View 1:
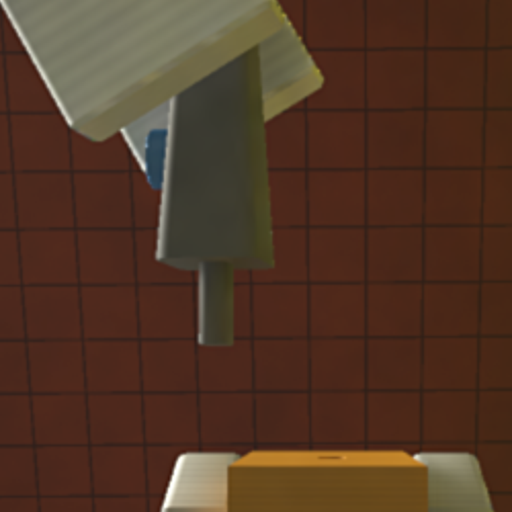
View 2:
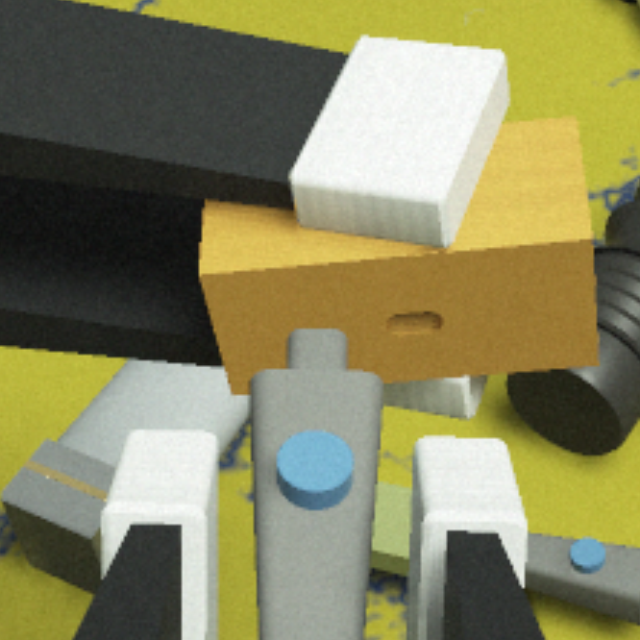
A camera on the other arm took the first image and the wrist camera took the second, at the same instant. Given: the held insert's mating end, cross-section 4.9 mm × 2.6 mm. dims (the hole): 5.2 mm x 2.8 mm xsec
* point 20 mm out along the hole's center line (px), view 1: (332, 252)
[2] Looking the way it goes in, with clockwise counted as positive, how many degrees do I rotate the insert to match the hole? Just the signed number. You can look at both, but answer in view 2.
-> -9
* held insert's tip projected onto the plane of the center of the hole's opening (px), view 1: (215, 460)
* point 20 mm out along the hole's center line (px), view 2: (419, 502)
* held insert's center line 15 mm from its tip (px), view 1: (217, 184)
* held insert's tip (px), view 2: (317, 338)
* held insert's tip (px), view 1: (216, 345)
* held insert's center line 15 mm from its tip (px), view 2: (314, 484)
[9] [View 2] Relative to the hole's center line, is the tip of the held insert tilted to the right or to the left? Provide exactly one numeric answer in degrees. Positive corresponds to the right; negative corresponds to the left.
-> 0
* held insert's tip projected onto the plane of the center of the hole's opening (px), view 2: (319, 247)
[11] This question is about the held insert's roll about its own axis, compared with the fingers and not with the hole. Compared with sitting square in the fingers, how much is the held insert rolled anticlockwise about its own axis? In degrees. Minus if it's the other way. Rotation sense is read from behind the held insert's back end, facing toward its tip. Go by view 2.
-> 0
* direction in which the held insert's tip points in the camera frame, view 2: [0.02, -0.72, 0.70]
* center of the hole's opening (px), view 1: (332, 457)
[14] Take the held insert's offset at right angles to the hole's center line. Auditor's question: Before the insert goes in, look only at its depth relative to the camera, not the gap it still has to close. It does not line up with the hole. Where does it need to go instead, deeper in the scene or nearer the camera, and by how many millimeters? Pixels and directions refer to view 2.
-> Deeper in the scene, 10 mm
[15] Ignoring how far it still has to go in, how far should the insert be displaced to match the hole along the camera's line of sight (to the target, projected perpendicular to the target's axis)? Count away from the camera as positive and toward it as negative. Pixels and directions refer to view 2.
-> +10 mm
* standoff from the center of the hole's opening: 11 mm
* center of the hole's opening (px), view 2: (414, 323)
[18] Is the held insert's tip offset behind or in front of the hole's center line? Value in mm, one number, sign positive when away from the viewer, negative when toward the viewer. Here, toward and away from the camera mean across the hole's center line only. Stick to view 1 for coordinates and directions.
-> -7
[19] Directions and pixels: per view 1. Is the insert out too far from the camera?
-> No
